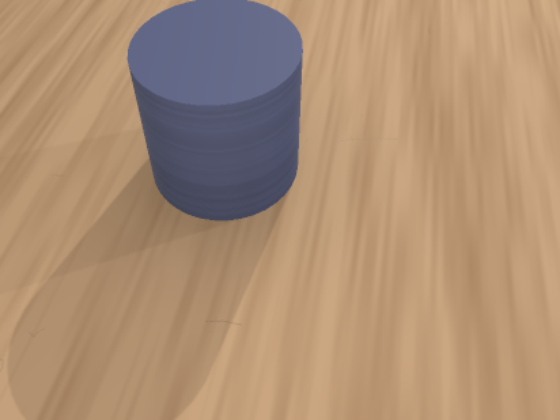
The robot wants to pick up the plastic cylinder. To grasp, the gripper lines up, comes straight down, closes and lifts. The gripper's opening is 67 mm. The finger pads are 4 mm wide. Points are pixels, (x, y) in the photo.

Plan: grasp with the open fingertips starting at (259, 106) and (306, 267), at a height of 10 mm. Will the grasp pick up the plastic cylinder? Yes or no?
No
